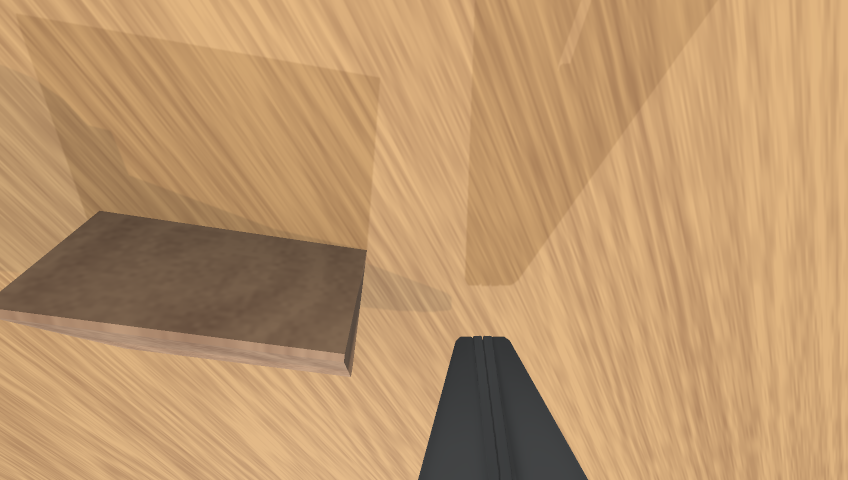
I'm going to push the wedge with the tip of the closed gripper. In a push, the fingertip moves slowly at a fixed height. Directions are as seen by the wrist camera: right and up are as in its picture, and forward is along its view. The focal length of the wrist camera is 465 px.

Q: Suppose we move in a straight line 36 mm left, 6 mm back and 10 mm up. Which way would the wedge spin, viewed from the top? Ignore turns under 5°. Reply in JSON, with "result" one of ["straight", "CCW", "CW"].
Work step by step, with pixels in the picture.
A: The push goes from (481, 343) to (318, 301).
In the picture, it goes mostly left.
The center of mass is at (221, 312).
The push's line passes above the center of mass.
Pushing left, above the center of mass, turns it counterclockwise.
Answer: {"result": "CCW"}

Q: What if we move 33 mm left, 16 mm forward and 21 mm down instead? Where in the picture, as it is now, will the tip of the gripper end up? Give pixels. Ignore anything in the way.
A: (347, 410)
